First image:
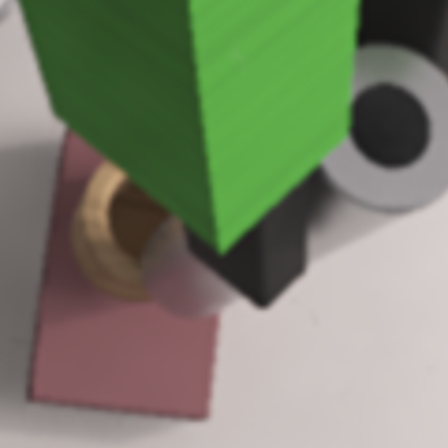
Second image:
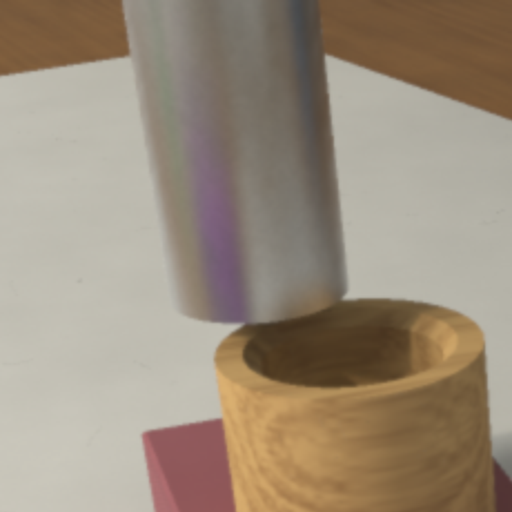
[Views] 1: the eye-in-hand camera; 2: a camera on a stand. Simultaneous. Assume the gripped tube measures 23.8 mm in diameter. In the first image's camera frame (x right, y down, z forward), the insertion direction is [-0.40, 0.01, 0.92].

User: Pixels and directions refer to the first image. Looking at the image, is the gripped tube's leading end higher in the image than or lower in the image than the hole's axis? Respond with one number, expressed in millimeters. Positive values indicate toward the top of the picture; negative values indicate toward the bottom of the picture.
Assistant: -14
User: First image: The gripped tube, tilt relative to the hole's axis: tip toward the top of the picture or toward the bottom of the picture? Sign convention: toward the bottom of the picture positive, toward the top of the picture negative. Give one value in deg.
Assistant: -1
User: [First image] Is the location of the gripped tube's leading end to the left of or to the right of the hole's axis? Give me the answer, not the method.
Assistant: right
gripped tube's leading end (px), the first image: (191, 268)
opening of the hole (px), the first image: (158, 213)
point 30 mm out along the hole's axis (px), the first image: (185, 183)
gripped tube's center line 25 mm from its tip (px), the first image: (216, 249)
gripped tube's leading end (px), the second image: (260, 292)
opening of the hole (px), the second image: (351, 345)
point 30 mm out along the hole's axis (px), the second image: (327, 120)
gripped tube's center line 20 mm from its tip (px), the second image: (241, 146)
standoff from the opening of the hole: 4 mm
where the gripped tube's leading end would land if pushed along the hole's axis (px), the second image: (264, 323)
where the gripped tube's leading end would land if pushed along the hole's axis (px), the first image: (187, 271)
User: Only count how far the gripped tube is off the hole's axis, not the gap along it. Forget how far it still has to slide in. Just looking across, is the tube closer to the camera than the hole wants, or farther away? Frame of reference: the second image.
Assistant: farther away
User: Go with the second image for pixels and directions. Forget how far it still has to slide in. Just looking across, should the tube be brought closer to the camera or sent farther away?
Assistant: closer
